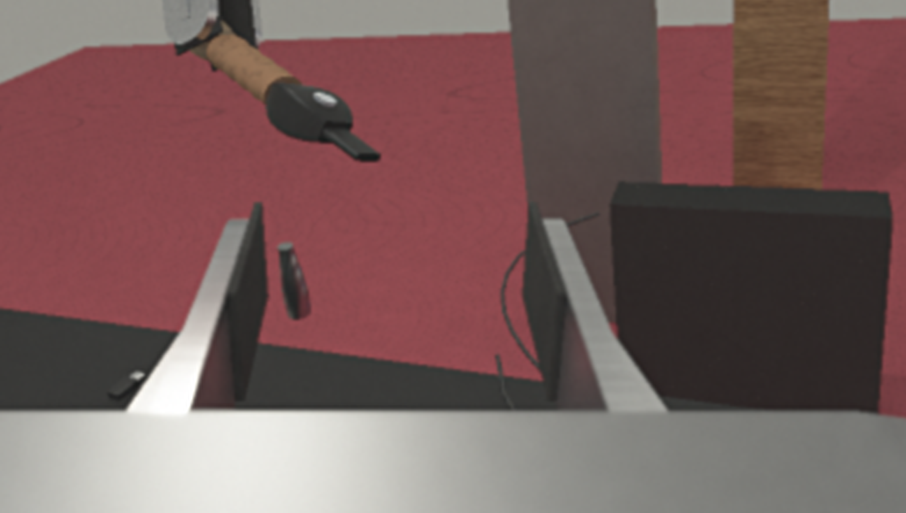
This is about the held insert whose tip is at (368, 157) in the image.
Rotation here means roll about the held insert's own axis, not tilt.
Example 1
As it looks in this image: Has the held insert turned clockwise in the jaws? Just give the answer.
No
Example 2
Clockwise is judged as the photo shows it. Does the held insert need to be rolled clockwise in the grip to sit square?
Yes
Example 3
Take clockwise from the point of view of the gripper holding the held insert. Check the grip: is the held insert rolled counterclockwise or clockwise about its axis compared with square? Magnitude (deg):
Clockwise, 14 degrees
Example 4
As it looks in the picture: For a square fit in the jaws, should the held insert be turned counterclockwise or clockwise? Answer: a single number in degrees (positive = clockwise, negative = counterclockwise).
14
